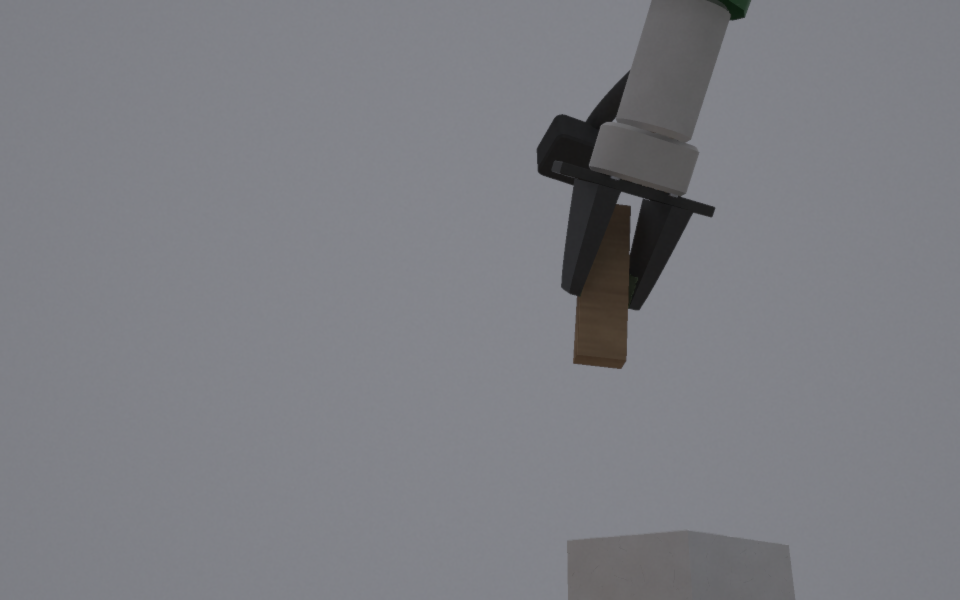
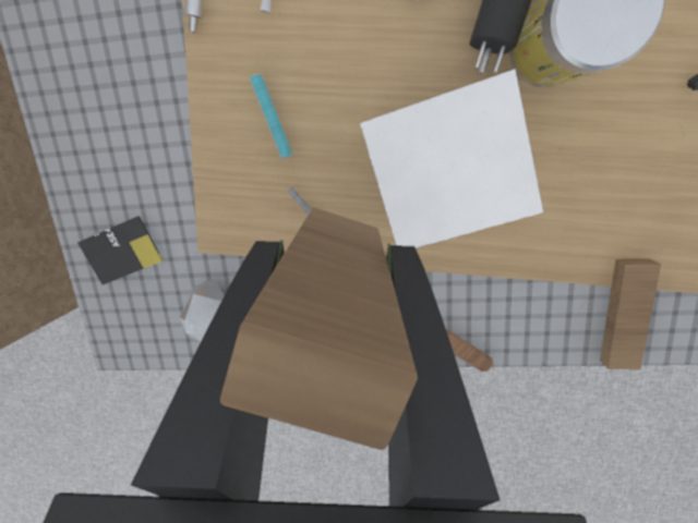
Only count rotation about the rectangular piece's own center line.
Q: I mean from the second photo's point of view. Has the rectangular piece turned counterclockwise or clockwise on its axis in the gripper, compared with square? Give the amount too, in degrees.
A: Clockwise, 17 degrees

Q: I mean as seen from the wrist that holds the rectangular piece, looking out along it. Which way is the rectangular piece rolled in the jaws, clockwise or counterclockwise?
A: Clockwise

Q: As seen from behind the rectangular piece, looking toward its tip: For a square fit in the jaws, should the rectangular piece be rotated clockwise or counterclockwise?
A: Counterclockwise

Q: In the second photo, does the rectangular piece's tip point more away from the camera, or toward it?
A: Away
